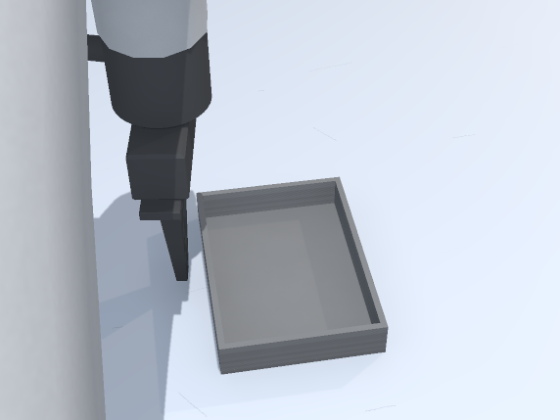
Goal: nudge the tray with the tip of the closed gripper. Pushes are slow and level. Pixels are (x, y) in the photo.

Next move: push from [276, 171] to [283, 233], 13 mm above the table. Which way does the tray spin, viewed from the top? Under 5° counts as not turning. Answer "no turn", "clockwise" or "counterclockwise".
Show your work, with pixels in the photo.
In the photo, it goes mostly down.
The center of mass is at [285, 272]. Projected to the push's height, it's at [285, 266].
The push's line passes through the center of mass.
Pushing down, through the center of mass, slides it with almost no turn.
Answer: no turn
